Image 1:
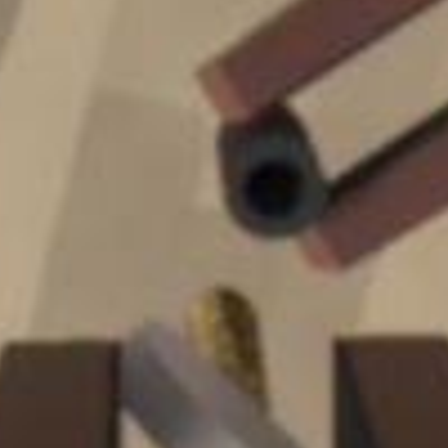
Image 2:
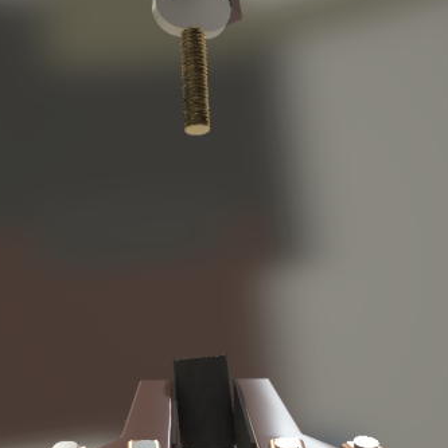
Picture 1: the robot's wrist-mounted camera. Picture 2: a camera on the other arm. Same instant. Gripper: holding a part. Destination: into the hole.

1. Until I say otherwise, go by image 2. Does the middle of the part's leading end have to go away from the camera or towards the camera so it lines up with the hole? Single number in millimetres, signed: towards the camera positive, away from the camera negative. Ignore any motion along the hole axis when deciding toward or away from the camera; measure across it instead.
8
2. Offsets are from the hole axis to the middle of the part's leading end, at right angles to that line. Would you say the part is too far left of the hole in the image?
No
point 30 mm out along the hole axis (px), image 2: (188,249)
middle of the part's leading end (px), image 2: (197,130)
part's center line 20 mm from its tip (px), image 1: (224,376)
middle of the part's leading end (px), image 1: (221,322)
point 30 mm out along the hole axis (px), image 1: (289,245)
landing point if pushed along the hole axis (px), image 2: (222,355)
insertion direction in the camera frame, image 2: [0.10, 0.98, -0.15]
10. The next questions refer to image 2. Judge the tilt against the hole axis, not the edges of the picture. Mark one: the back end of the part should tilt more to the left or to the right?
left
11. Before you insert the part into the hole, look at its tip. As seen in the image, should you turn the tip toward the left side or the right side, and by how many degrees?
The right side, 3 degrees
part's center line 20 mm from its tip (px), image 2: (194,68)
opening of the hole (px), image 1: (274,189)
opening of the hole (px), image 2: (199,357)
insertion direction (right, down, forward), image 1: [-0.01, -0.13, 0.99]
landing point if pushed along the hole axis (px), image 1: (205,175)
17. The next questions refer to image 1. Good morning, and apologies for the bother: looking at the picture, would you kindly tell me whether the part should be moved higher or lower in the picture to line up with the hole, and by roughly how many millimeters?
Lower, by 2 mm
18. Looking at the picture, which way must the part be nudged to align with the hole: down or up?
Down
